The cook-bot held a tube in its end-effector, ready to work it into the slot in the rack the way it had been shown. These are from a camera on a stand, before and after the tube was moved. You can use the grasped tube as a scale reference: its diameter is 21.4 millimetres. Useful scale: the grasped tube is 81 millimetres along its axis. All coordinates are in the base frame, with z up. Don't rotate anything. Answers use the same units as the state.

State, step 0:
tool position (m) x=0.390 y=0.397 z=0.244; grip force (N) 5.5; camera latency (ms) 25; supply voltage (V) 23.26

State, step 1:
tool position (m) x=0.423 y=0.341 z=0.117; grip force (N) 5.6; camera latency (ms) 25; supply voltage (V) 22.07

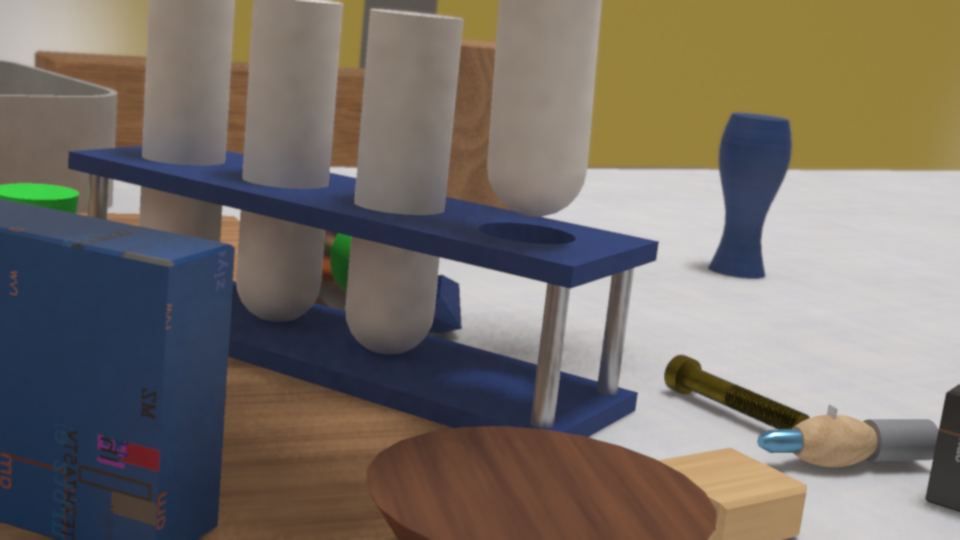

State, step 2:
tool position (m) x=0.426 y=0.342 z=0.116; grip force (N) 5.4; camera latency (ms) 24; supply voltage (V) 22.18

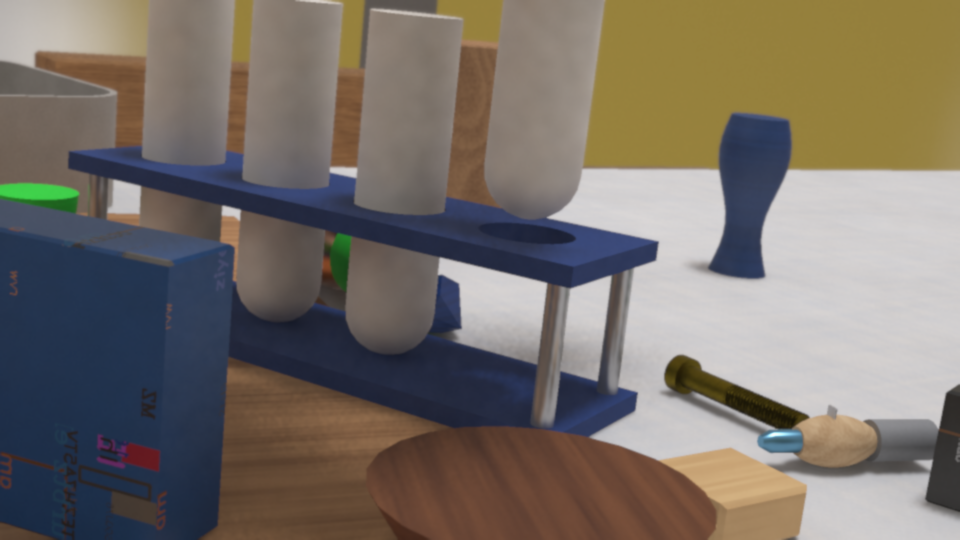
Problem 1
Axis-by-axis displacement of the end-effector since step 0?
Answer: x=0.036 y=-0.055 z=-0.128
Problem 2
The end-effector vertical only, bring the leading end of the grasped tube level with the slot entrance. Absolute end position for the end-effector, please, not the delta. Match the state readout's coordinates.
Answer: x=0.426 y=0.342 z=0.112
